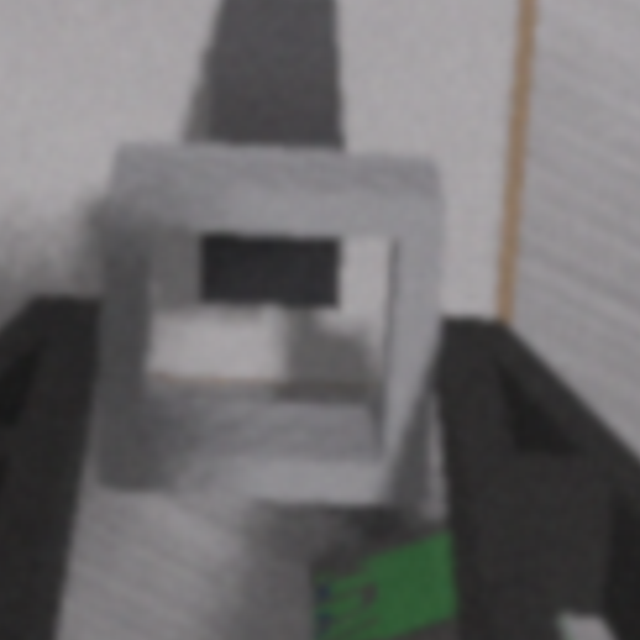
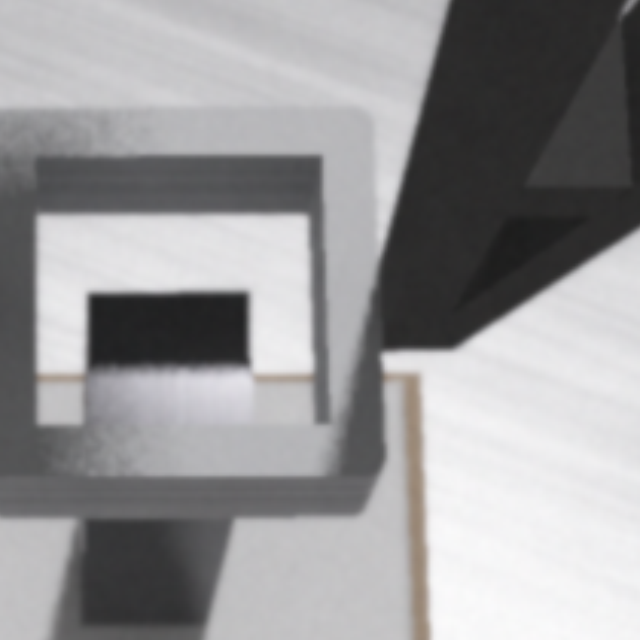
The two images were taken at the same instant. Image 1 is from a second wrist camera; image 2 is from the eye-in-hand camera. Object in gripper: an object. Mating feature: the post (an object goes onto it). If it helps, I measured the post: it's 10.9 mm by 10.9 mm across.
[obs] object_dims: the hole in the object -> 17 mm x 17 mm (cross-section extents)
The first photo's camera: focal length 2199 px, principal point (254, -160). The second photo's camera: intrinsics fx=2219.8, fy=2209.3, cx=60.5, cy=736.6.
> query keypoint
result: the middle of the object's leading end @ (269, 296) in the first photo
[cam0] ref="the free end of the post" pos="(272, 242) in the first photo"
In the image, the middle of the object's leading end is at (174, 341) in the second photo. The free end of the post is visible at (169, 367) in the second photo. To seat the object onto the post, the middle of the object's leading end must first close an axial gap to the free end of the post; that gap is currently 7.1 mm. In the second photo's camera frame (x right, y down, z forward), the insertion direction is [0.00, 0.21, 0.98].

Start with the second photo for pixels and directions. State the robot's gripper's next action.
It's lined up and straight, so guide it straight on.
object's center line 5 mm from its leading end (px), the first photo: (268, 327)
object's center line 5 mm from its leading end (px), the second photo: (178, 308)
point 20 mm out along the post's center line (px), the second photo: (186, 236)
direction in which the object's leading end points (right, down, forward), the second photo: [0.00, 0.22, 0.98]
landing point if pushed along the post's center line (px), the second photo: (168, 382)
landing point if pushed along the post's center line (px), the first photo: (270, 254)
